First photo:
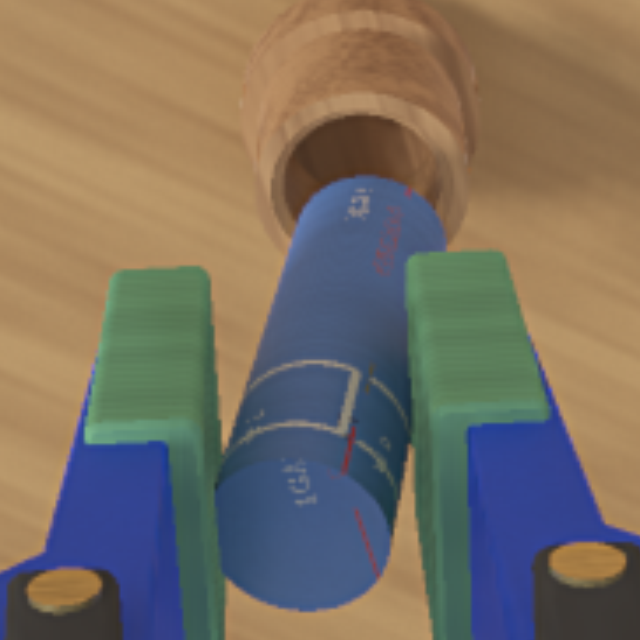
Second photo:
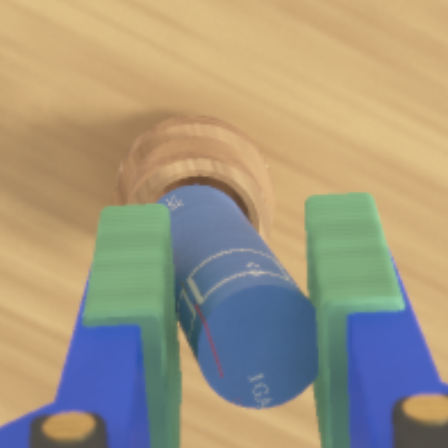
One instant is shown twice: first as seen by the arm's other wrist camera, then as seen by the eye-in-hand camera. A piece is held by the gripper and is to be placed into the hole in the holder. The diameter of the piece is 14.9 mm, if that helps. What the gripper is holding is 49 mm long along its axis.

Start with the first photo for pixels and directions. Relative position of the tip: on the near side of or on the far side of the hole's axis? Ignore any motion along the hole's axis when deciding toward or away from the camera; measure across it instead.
far side
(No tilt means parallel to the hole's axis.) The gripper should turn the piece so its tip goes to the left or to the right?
So the tip goes to the left.
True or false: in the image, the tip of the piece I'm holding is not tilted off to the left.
True
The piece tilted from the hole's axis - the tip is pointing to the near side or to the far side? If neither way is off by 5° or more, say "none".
none
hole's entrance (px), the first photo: (361, 190)
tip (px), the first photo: (370, 244)
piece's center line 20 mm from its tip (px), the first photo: (344, 349)
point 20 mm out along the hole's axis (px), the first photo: (364, 288)
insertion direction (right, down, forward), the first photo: [0.05, -0.49, 0.87]
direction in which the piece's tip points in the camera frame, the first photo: [0.18, -0.49, 0.86]
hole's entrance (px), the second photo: (198, 229)
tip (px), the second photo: (194, 234)
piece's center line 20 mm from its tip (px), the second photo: (218, 274)
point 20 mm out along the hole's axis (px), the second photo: (202, 268)
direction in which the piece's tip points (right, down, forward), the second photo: [-0.15, -0.24, 0.96]
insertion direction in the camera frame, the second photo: [-0.01, -0.25, 0.97]
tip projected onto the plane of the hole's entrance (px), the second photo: (192, 219)
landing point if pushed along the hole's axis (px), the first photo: (369, 204)
